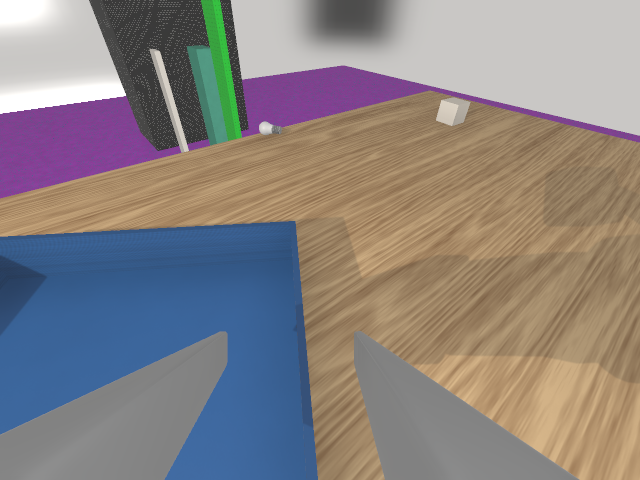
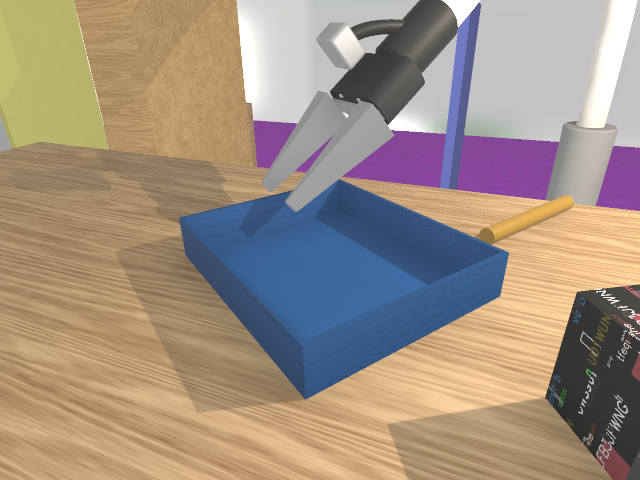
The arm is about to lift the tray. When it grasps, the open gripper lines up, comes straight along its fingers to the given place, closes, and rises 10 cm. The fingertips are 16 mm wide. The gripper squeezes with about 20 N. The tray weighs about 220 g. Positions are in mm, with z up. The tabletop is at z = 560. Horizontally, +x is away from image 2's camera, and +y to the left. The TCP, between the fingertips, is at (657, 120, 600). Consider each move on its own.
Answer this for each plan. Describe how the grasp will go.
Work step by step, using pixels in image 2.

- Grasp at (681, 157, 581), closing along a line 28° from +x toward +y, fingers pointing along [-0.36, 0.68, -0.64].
Open fingertips: (238, 197) and (257, 215)
Their height above the table: 21 mm
Way in: a finger hits the tray at (287, 192).
Answer: A finger hits the tray on the way in.

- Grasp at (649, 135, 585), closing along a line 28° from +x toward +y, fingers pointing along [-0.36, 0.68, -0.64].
Open fingertips: (252, 203) and (274, 223)
Their height above the table: 25 mm
Way in: clear.
The fingers overlap it by 29 mm from their tips.
Width at the pads: 7 mm
Once gripped, the pads press on it head-on.
Weight: about 220 g
Center of mass: (327, 262)
The pads can hold that.
Answer: It's held firmly, and lifts cleanly.
